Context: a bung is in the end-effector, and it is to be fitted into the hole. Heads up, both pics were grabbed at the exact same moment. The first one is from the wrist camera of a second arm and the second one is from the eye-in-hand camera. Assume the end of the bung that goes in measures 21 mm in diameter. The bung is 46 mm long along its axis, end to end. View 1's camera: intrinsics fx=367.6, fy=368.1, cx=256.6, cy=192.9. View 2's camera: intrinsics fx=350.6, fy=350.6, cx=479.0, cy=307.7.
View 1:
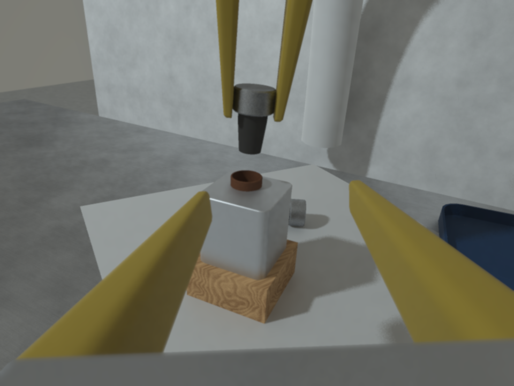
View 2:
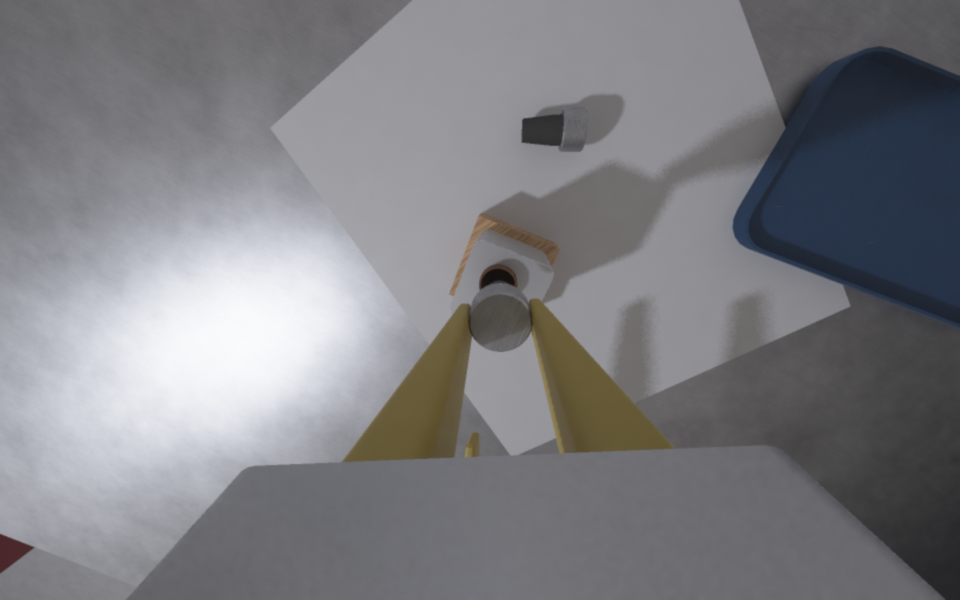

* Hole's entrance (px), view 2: (497, 285)
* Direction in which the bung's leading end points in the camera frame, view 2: [0.04, -0.32, 0.94]
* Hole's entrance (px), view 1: (246, 176)
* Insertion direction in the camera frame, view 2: [0.09, -0.33, 0.94]
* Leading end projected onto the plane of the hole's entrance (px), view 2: (500, 285)
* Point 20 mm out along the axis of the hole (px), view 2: (496, 294)
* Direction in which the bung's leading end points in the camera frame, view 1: [-0.09, 0.90, 0.43]
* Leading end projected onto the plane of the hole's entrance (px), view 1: (248, 176)
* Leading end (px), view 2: (499, 294)
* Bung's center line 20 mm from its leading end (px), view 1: (252, 124)
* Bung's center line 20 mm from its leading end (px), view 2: (499, 305)
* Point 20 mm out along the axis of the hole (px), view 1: (247, 151)
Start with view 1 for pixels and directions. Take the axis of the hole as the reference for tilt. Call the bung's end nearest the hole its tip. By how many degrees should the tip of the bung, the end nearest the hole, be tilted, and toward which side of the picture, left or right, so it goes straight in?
2.4° to the right
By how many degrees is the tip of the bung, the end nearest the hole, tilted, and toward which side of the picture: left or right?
2.4° to the left
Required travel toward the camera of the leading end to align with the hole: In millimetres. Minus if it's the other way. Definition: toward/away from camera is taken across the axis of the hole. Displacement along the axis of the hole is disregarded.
0.3
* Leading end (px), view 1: (249, 150)
